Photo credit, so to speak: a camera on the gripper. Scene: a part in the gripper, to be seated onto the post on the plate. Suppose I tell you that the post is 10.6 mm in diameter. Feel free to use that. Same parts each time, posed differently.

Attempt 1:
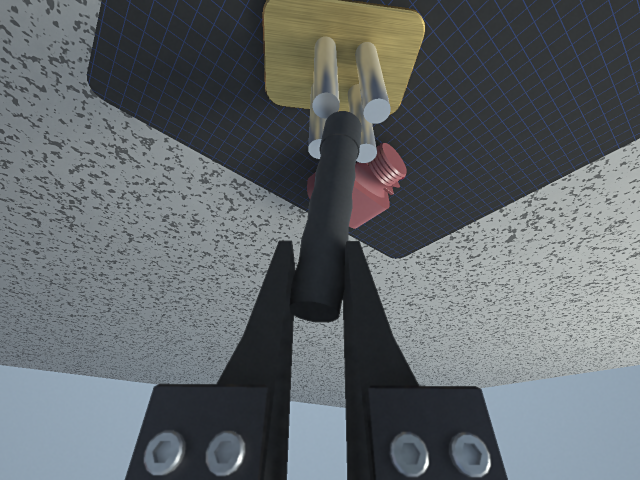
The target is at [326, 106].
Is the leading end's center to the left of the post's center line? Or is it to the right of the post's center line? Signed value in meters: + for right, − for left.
0.006
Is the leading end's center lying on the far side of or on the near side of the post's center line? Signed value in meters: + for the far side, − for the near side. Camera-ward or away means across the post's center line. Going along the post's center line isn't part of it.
0.008
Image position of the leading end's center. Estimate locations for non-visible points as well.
[342, 127]

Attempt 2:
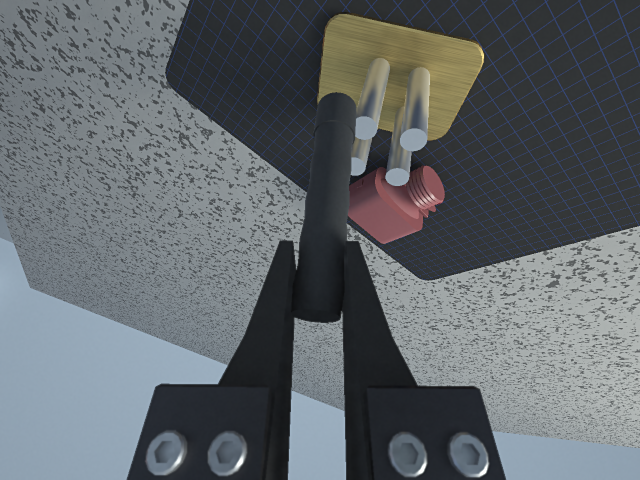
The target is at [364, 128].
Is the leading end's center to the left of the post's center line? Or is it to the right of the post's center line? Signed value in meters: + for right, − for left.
-0.012
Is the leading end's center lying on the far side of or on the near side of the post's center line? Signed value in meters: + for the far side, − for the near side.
-0.007
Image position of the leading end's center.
[336, 109]
